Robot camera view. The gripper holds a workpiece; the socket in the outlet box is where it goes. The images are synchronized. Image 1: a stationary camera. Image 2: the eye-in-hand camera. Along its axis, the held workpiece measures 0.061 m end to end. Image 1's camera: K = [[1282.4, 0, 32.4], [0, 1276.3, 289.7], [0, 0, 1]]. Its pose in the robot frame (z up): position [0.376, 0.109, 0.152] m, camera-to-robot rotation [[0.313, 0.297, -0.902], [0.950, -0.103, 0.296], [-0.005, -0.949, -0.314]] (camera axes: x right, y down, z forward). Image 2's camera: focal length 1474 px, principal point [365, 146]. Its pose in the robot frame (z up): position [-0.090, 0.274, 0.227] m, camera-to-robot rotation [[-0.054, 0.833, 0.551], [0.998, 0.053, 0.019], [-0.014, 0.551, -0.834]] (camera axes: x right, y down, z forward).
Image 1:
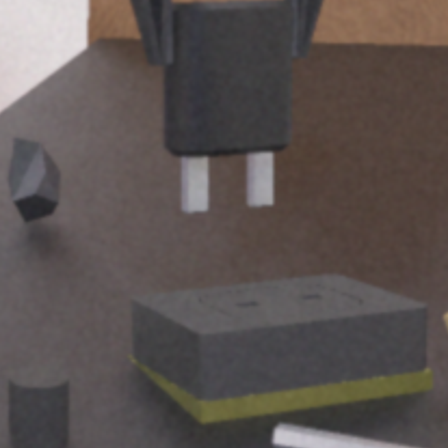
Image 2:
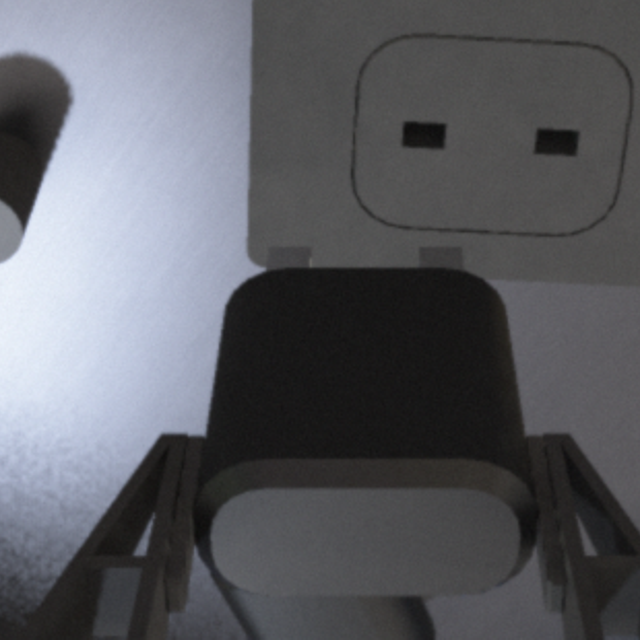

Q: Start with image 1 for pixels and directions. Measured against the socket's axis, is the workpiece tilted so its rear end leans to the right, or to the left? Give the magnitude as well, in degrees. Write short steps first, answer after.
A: Tip at [227, 208]
50 mm back along its center line: [227, 38]
If it were straight, that would be at [226, 38]
The difference has a component of 1.1 px to the right
At about 3.51 px/mm, that's 1.1 / 3.51 = 0.3 mm
Its rear end leans asin(0.3 / 50) = 0° that way
Answer: 0 degrees
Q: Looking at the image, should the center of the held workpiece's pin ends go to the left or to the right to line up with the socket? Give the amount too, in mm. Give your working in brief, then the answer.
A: Tip at [227, 208], socket at [279, 300]
Gap along the axis ≈ 31.3 mm
Pushed straight in, it lands at [228, 310]
Its miss has a component of 51.7 px to the left
Scale that way ≈ 3.31 px/mm
Offset = 51.7 / 3.31 = 15.6 mm
Answer: 15.6 mm right
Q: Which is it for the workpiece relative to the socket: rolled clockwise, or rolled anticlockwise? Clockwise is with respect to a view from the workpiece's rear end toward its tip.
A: anticlockwise
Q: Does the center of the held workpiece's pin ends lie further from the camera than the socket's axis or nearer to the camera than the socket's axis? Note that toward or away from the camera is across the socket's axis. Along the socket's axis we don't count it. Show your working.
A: Image 1: tip at [227, 208], socket at [279, 300]
Image 2: tip at [365, 257], socket at [490, 138]
Let g be the gap along the axis, d the offset away from image 1's camera, and s the offset to the right in image 1
s ≈ -15.6 mm
In image 1 it looks 27.3 mm out along the axis: 0.97 g + 0.23 d = 27.3
In image 2 it looks 14.6 mm out along the axis: 0.46 g - 0.67 d + 0.58 s = 14.6
Solving: g = 31.4 mm, d = -13.7 mm
Answer: nearer
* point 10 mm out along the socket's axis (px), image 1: [280, 269]
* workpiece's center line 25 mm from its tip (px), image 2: [365, 356]
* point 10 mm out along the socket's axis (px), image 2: [494, 167]
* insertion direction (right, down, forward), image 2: [0.01, -0.46, 0.89]
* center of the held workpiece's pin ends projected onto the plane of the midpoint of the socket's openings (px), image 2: [366, 158]
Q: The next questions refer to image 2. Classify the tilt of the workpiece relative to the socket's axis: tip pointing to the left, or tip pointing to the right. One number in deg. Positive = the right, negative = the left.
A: 0
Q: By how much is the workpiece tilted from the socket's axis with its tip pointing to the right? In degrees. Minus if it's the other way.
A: 0
